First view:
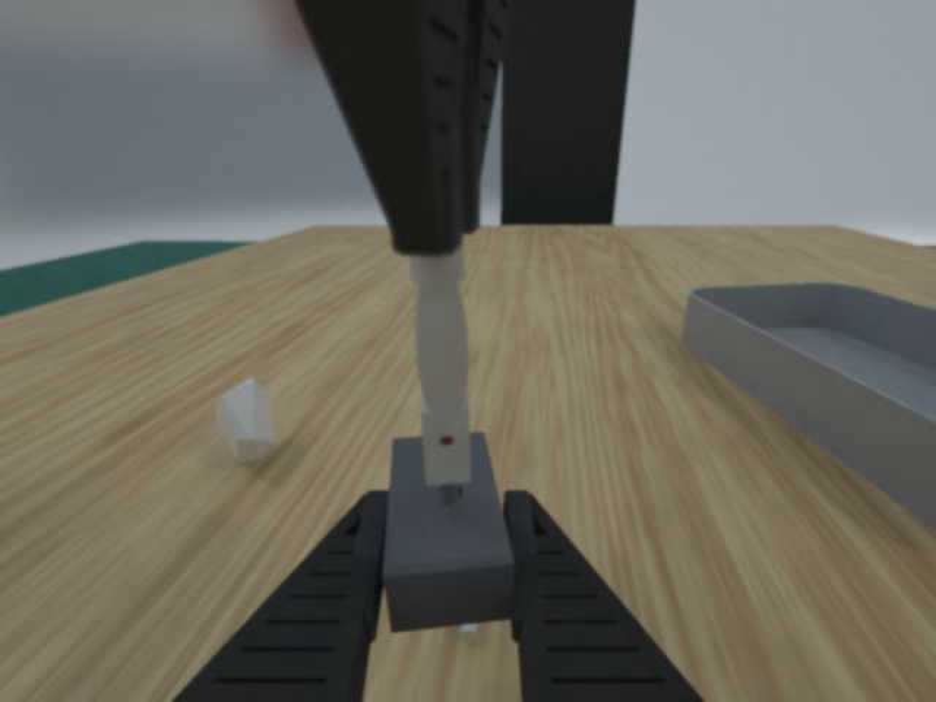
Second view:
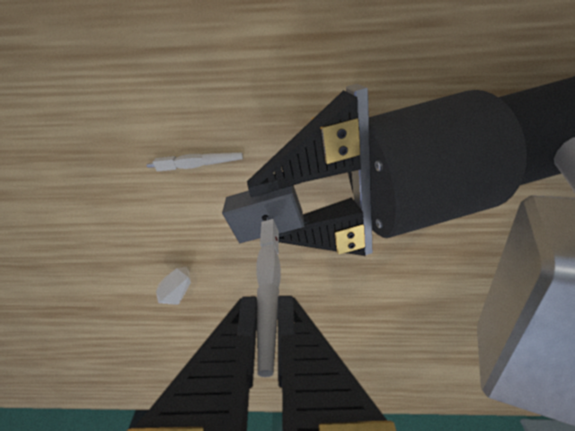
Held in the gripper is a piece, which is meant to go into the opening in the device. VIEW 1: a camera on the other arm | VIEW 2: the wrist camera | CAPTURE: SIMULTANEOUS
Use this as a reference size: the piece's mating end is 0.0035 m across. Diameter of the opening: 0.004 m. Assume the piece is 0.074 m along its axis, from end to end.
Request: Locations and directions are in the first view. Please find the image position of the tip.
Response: (448, 499)
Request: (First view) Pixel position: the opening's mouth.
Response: (452, 491)
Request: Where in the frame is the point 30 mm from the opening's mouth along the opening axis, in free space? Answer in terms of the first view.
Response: (446, 356)
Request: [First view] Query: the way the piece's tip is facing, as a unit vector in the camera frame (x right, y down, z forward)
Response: [0.02, 0.90, 0.44]
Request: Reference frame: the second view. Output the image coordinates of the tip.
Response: (270, 218)
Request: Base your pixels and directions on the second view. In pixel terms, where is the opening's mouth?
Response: (265, 217)
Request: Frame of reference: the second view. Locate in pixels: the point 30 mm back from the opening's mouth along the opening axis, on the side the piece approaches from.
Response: (263, 261)
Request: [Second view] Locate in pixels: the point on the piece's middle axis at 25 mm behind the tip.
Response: (269, 253)
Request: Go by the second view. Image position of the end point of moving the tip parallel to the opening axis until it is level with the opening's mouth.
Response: (270, 218)
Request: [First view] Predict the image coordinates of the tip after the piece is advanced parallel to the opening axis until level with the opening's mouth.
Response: (448, 500)
